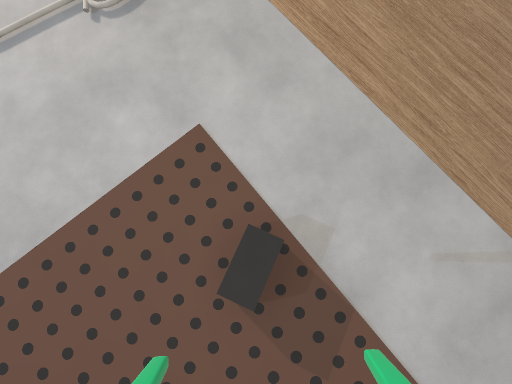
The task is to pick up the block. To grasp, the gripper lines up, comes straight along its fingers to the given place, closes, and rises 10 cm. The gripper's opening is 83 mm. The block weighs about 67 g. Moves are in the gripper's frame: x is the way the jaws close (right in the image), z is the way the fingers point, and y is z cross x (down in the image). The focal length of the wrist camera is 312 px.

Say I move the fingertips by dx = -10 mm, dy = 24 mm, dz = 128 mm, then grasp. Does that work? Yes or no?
No
